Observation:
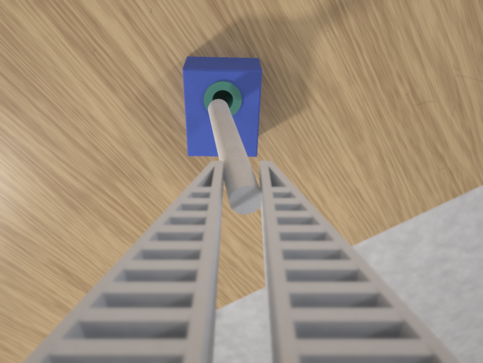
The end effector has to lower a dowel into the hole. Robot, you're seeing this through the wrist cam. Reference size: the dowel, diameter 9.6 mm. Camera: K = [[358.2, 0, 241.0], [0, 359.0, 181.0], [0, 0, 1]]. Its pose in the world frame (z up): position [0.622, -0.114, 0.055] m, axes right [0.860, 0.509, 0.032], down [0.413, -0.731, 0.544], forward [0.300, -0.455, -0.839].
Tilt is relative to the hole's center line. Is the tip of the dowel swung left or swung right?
It's swung left.
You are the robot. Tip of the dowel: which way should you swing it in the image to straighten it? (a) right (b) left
a
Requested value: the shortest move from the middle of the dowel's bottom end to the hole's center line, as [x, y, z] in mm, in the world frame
[1.0, 2.3, 0.0]
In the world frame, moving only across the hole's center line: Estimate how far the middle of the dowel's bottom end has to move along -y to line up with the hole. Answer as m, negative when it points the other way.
-0.0023
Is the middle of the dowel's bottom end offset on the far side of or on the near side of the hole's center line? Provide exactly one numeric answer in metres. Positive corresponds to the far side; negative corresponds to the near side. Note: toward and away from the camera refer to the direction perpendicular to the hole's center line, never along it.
0.0016
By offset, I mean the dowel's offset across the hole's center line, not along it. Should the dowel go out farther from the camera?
No
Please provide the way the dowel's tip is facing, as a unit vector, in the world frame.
[-0.09, -0.10, -0.99]
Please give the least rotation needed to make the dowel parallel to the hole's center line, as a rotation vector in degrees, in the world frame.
[6, -5, 0]
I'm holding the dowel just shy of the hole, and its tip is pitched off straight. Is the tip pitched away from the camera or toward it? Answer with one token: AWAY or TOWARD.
AWAY
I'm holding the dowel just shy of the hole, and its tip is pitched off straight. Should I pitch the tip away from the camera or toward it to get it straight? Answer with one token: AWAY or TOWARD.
TOWARD
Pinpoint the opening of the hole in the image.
(222, 100)
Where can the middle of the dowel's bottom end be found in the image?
(218, 109)
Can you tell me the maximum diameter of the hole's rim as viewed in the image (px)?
21 px
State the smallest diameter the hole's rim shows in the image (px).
20 px
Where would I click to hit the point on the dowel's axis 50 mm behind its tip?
(233, 157)
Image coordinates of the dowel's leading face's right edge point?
(228, 109)
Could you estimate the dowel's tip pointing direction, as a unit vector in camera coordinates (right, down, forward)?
[-0.16, -0.50, 0.85]
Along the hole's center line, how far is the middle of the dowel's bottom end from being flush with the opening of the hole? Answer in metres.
0.0075 m
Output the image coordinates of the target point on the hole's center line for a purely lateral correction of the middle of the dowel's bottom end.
(222, 106)
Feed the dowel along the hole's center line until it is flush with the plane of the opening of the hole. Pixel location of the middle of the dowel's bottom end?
(218, 103)
